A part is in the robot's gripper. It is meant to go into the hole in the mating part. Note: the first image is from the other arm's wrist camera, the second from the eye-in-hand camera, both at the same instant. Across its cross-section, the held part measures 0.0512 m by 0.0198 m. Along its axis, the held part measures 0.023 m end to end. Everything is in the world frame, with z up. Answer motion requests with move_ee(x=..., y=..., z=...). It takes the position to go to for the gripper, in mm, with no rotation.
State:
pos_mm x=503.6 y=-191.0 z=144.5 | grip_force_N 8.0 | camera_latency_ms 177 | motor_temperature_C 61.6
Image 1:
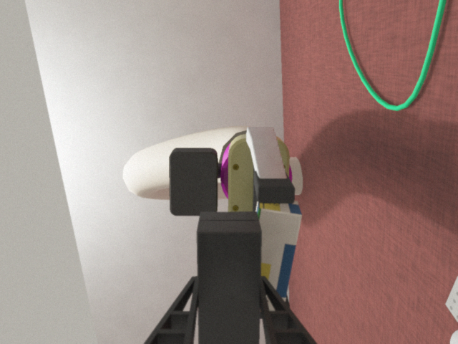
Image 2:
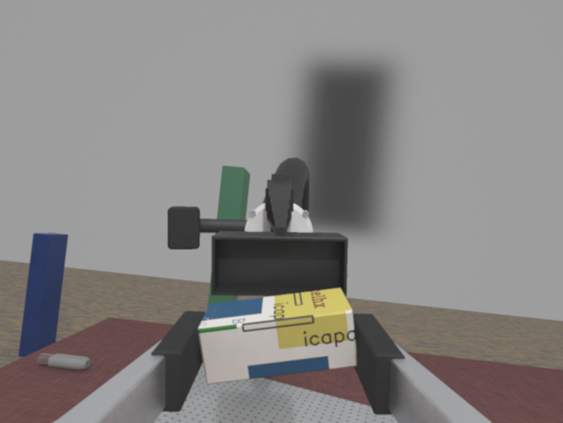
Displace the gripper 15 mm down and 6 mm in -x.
move_ee(x=497.6, y=-191.0, z=129.5)
